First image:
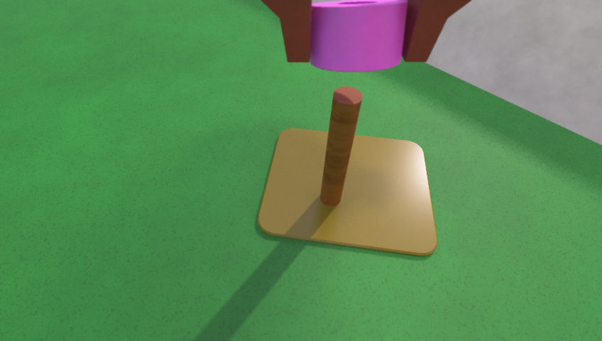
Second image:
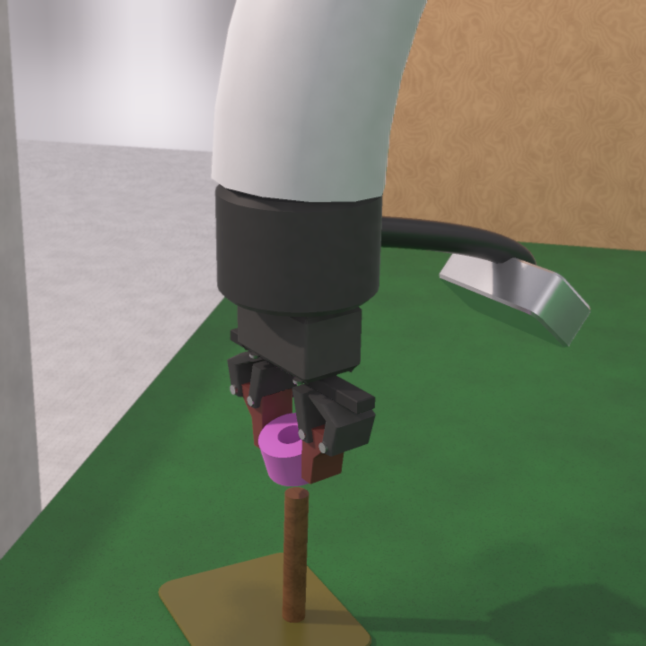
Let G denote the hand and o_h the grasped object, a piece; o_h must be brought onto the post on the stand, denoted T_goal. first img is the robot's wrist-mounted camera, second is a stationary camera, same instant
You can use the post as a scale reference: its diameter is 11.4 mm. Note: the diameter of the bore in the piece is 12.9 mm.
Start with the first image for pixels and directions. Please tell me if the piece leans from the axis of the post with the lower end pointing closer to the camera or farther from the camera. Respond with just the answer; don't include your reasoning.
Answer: Closer
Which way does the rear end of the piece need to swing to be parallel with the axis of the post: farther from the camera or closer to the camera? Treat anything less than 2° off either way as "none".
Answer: Closer
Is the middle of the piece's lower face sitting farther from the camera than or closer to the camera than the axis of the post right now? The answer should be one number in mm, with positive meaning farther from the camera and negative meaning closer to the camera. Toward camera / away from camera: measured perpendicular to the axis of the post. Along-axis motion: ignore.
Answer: -1
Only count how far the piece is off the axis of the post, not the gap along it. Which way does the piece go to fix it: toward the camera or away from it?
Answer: Away from the camera, 1 mm.
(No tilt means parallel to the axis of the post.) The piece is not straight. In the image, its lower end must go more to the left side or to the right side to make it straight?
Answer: left
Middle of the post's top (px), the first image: (347, 95)
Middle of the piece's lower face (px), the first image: (354, 61)
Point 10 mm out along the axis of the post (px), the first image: (351, 72)
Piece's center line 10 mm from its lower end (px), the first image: (355, 30)
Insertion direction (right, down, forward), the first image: [-0.02, 0.64, 0.77]
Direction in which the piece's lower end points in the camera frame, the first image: [0.04, 0.86, 0.51]
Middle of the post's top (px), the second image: (296, 493)
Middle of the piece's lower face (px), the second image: (299, 463)
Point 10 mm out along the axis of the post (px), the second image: (297, 474)
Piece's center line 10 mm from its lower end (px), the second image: (295, 447)
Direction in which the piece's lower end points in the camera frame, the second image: [0.21, 0.81, 0.55]
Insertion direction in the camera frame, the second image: [-0.03, 0.94, 0.34]
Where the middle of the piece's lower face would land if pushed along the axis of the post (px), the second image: (298, 492)
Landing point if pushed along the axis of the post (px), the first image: (348, 97)
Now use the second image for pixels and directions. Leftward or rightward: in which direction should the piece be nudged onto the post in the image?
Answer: Leftward
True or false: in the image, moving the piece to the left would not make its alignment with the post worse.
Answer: True
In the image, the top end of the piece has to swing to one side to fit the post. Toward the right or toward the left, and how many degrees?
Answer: Toward the right, 14°
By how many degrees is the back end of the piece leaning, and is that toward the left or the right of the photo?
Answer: 14°, toward the left.
